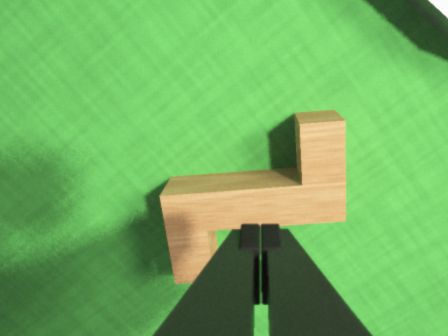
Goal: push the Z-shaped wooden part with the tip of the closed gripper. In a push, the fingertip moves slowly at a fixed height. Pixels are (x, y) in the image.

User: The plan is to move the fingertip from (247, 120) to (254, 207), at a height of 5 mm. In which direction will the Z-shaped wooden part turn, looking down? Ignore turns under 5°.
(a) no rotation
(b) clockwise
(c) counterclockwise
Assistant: a
